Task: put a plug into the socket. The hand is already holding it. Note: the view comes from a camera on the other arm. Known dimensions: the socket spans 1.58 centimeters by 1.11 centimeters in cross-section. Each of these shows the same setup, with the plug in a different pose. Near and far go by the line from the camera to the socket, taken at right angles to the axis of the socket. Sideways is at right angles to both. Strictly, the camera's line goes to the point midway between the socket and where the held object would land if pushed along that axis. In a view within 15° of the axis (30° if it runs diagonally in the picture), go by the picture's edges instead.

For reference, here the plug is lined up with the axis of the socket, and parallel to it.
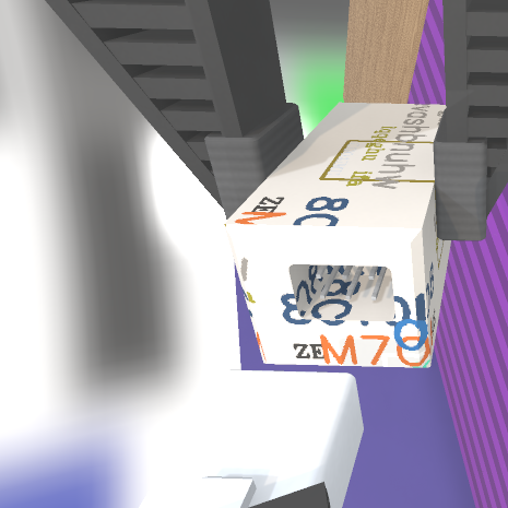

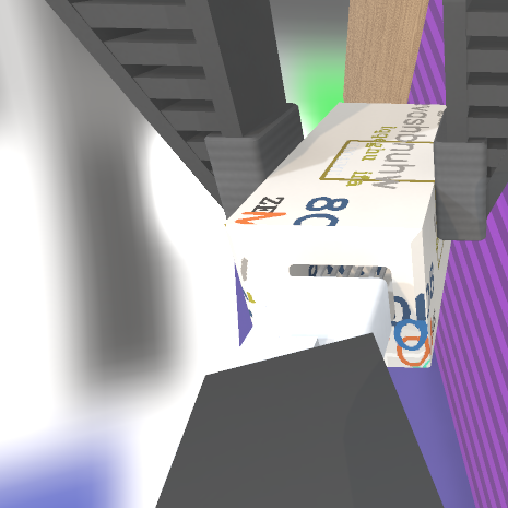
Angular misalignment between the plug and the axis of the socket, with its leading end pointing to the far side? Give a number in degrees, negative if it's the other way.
0
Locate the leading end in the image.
(339, 304)
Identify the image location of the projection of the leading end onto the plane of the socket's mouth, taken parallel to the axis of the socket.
(343, 293)

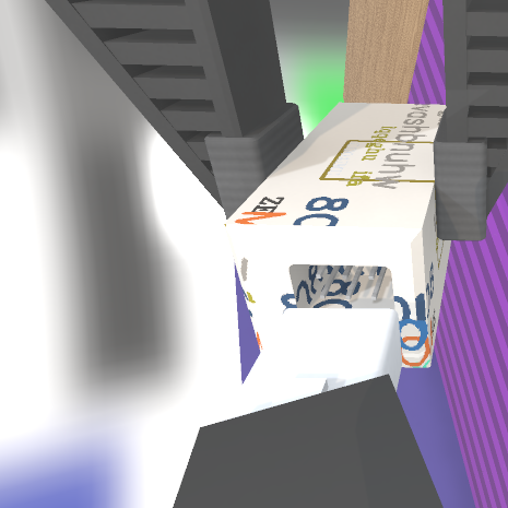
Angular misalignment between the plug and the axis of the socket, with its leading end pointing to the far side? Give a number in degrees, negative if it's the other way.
+2
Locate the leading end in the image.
(345, 337)
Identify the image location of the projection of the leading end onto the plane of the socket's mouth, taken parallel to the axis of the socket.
(362, 294)

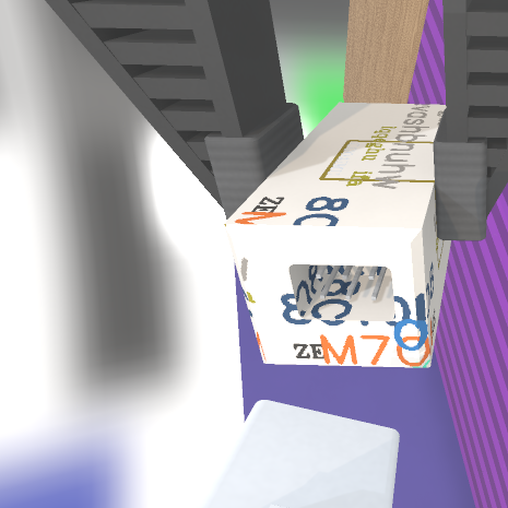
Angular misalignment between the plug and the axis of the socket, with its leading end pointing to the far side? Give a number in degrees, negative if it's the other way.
+18
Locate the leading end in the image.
(317, 455)
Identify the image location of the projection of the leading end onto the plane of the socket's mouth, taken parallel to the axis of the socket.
(375, 292)

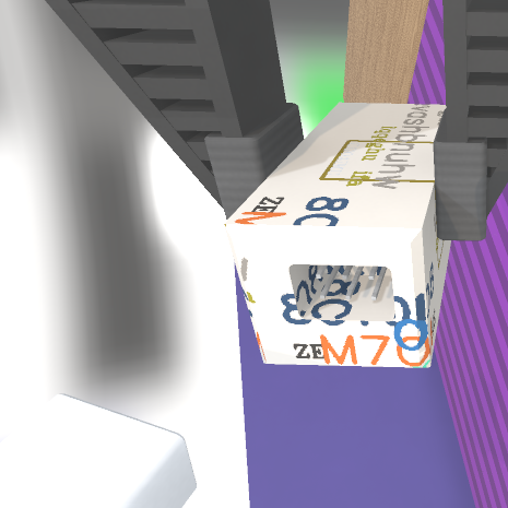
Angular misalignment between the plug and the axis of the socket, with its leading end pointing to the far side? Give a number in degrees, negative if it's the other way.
-7
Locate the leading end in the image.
(130, 440)
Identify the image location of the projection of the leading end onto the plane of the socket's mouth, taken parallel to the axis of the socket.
(239, 292)

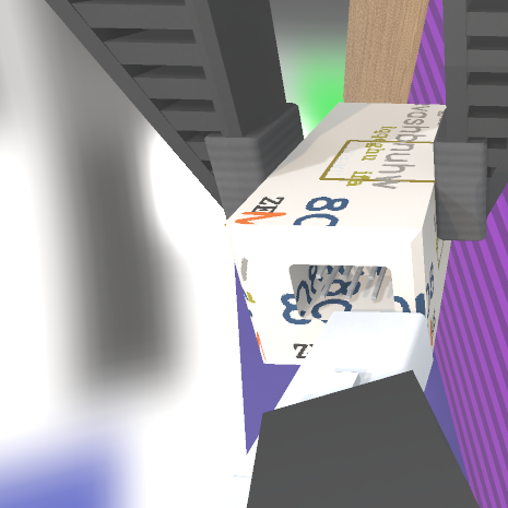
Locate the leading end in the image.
(383, 336)
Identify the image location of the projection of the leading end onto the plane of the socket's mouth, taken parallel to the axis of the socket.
(385, 331)

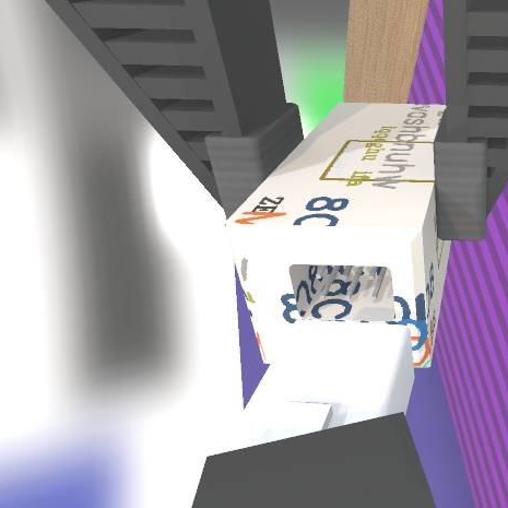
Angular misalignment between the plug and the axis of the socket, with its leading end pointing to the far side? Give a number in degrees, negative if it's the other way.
-2
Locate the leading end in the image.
(356, 350)
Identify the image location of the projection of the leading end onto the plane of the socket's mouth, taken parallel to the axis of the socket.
(375, 294)

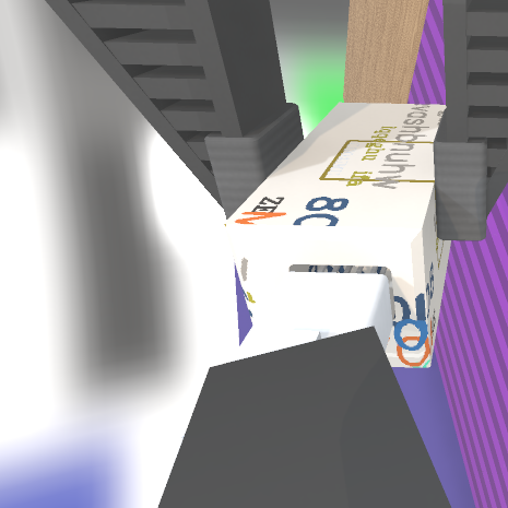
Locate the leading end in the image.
(341, 299)
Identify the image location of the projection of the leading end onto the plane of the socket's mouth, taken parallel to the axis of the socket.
(343, 293)
